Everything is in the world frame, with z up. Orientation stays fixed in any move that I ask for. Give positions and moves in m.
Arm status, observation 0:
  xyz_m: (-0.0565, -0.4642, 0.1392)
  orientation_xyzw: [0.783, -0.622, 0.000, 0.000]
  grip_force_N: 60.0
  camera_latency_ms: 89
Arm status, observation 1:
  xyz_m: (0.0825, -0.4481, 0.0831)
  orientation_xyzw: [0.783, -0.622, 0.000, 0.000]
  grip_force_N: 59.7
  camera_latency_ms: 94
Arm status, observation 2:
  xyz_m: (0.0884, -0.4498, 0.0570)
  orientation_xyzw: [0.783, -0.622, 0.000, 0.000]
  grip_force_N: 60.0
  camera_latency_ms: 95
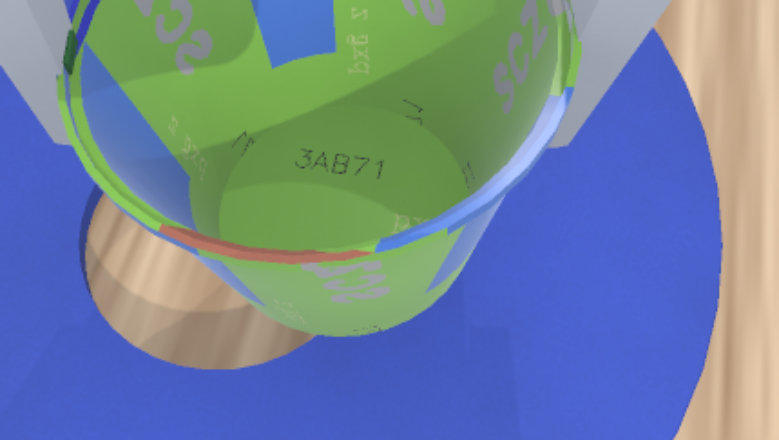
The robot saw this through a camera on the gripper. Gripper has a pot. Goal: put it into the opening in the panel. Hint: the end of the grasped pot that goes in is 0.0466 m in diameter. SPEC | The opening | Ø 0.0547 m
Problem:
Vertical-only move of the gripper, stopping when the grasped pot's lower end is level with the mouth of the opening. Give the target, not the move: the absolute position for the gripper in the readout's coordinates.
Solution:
(0.0884, -0.4498, 0.0473)

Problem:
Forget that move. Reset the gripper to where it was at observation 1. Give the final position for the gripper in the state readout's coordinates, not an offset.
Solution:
(0.0825, -0.4481, 0.0831)

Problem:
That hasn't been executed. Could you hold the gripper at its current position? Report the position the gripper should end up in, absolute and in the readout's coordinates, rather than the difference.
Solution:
(0.0884, -0.4498, 0.0570)
